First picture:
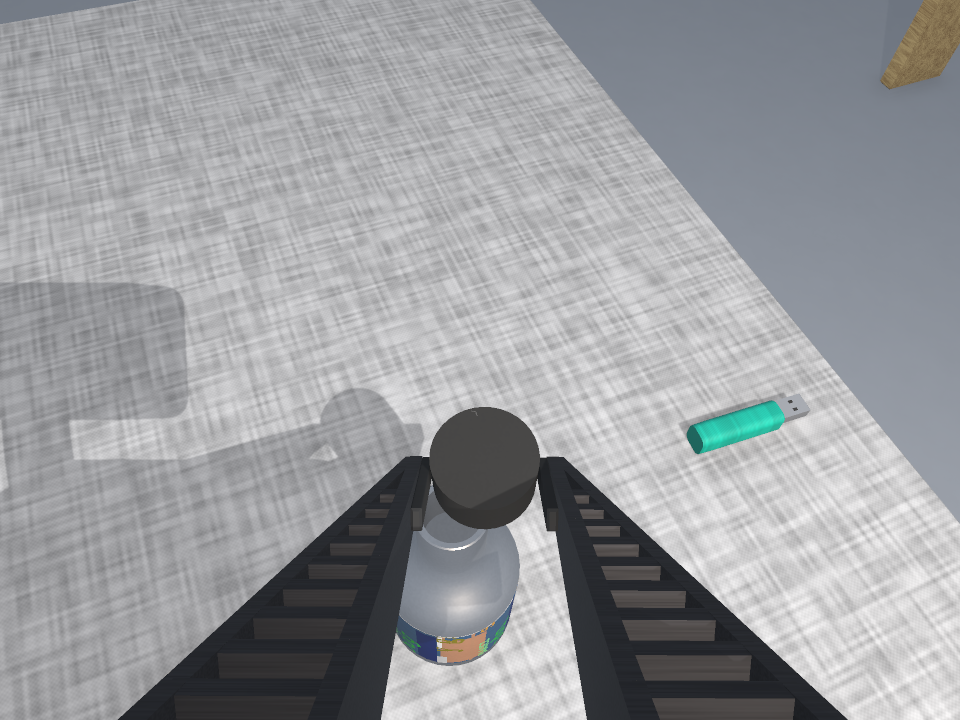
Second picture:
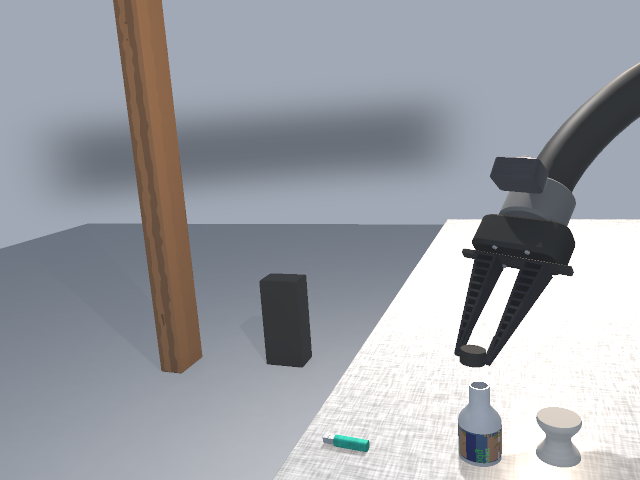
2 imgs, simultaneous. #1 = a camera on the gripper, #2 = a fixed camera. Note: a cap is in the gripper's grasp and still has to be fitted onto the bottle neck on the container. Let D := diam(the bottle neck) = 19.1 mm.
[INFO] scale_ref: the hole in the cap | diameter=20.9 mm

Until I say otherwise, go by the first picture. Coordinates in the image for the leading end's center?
(484, 479)
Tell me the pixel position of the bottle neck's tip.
(452, 513)
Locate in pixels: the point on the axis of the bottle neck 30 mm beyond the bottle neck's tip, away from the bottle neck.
(453, 458)
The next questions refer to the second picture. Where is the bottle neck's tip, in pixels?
(479, 385)
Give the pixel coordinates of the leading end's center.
(472, 362)
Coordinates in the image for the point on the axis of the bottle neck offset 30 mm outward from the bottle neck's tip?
(479, 355)
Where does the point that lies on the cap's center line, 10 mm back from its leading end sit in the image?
(472, 352)
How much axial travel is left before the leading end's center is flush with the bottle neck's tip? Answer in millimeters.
20.8 mm
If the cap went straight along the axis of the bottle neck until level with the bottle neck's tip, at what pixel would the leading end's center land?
(472, 382)
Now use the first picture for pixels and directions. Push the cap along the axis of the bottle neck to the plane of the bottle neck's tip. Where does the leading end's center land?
(480, 515)
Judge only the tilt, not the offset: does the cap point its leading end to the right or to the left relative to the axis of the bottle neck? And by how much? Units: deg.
2° right
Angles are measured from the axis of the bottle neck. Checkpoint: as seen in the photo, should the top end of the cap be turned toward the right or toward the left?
right
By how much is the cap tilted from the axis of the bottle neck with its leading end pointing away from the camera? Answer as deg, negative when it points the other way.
5
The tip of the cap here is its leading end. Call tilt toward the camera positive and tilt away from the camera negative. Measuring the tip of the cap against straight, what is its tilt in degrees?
-5°
